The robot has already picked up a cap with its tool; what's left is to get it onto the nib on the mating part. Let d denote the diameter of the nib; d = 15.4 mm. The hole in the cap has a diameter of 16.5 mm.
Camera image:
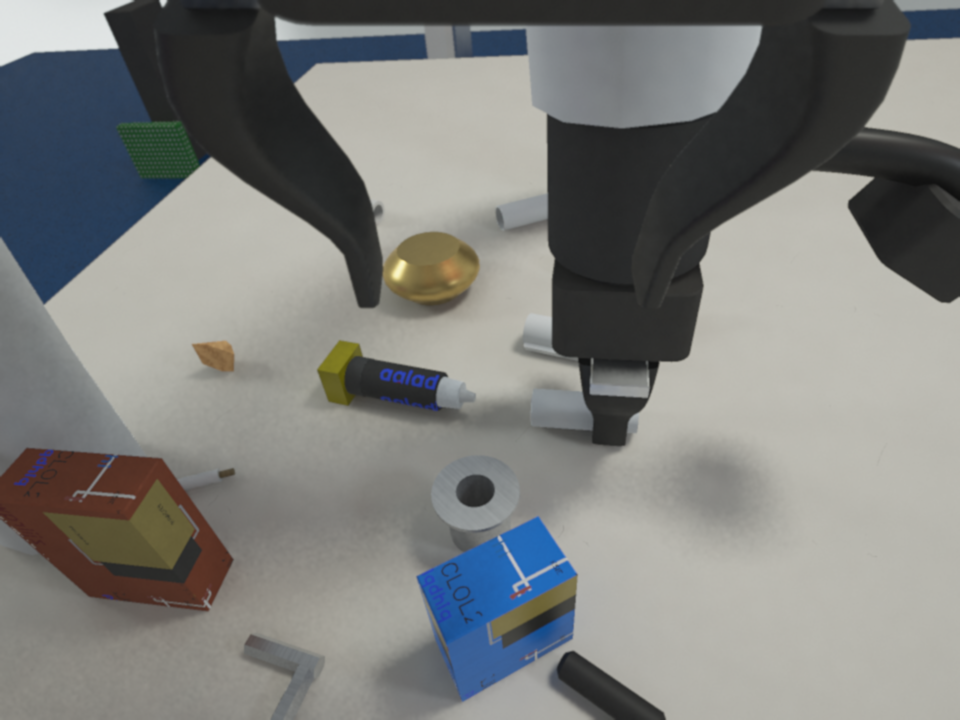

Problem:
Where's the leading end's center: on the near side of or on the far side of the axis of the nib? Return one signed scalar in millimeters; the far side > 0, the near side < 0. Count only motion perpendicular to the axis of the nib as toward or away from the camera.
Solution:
1.8
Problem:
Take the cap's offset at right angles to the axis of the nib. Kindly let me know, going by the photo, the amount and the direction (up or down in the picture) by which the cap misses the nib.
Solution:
Up, 0.8 mm
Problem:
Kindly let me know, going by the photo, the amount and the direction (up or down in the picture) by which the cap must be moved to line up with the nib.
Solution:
Down, 0.8 mm
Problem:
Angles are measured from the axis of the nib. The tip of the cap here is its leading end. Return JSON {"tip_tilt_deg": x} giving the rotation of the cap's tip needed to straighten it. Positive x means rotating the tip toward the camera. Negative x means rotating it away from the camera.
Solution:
{"tip_tilt_deg": -6}
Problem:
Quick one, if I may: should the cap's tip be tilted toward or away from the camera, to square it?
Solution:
Away
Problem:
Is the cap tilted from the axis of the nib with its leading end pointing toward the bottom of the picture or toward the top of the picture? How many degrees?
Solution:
7° down
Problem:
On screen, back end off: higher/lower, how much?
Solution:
Higher, 7°
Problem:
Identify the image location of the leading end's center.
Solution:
(532, 407)
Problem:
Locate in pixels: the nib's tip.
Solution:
(474, 397)
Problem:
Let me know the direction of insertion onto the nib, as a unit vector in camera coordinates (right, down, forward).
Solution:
[-0.95, -0.16, 0.28]
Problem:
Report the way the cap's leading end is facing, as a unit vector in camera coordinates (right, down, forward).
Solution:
[-0.98, -0.05, 0.18]
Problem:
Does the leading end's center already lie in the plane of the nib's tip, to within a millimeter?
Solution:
No
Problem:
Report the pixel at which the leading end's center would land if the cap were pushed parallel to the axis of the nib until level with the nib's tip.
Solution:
(475, 396)
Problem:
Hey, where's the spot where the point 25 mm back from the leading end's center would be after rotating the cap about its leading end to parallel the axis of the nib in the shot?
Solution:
(583, 416)
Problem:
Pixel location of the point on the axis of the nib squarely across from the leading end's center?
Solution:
(531, 408)
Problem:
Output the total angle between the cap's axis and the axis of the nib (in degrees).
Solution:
9
